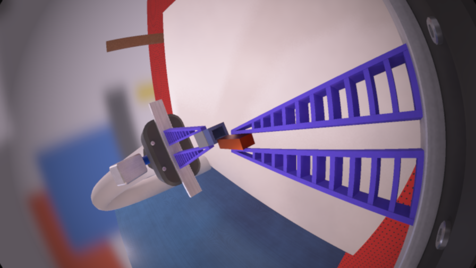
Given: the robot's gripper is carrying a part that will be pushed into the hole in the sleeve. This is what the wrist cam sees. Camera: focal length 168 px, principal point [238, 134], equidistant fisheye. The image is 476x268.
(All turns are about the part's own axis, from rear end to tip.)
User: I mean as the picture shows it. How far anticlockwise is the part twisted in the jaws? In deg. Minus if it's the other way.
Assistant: 20
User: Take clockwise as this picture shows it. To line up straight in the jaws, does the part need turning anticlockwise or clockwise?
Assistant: clockwise
